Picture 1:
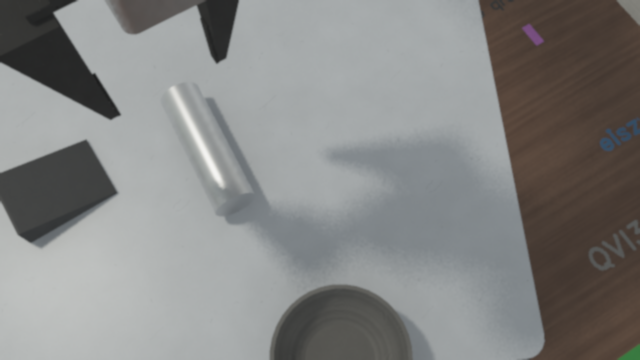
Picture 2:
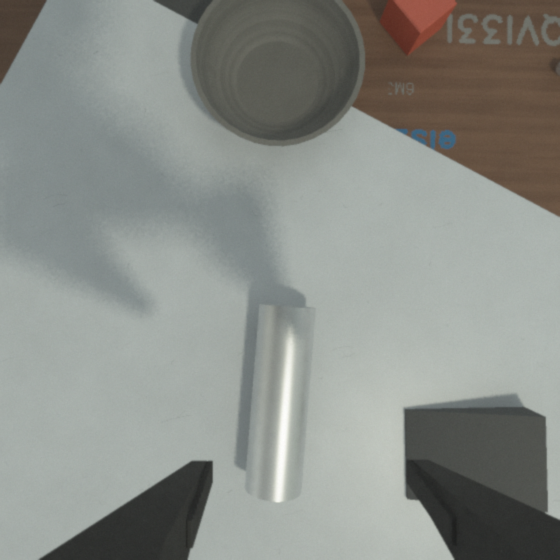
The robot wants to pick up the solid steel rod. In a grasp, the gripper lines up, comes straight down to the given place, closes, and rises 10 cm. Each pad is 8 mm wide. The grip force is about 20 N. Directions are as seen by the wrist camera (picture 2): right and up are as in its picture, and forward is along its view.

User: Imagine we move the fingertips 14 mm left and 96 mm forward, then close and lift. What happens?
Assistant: It slips out of the fingers as they lift.

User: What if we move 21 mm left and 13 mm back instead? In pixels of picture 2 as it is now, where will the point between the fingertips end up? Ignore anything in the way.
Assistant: (245, 487)

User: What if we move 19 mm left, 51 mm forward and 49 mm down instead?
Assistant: (261, 531)

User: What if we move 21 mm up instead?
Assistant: (309, 410)

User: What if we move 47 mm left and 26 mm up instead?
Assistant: (174, 395)

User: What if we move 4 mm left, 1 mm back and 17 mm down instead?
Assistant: (297, 520)

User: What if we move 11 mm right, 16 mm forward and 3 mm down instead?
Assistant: (336, 462)

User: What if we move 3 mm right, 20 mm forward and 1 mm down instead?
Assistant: (313, 451)

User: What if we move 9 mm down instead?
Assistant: (309, 495)
